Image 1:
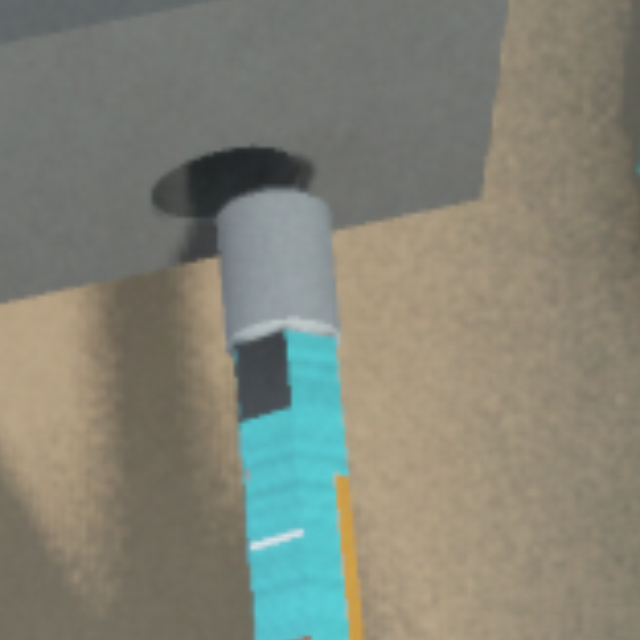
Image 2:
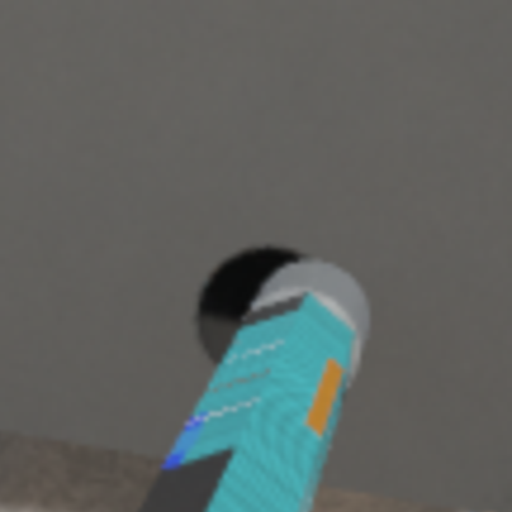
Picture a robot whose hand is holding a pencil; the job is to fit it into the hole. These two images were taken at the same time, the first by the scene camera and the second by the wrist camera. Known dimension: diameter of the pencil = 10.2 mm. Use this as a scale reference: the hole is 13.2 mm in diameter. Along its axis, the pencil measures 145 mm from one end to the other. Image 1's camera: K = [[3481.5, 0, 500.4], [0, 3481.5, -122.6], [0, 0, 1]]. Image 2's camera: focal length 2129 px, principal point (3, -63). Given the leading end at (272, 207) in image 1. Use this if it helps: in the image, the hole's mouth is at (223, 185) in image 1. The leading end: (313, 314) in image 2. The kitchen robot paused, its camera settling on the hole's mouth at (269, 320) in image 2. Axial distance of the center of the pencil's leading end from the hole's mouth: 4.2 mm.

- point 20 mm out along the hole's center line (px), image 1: (275, 383)
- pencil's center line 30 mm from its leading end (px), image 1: (298, 519)
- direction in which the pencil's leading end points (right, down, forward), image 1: [-0.11, -0.84, 0.53]
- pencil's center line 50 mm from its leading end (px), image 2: (247, 470)
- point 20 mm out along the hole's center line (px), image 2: (280, 381)
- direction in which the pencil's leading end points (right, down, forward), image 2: [0.23, -0.04, 0.97]
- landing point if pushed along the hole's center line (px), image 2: (310, 303)
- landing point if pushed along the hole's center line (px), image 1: (261, 166)

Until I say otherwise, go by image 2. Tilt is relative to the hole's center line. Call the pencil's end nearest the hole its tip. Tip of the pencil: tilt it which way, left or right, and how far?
9° to the left

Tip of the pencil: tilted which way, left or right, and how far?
9° to the right

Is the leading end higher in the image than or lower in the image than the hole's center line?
higher

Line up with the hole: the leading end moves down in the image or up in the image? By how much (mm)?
down, 1.7 mm

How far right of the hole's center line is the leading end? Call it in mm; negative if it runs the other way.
3.8

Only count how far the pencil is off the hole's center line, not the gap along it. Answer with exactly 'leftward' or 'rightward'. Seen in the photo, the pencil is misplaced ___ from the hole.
rightward

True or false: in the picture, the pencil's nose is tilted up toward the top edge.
False

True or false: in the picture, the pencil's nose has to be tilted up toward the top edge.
True

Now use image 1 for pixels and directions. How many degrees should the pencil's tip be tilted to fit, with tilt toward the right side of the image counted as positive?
-9°

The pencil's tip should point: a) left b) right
a

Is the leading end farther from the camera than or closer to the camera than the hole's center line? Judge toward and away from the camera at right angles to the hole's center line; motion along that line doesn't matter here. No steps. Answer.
closer
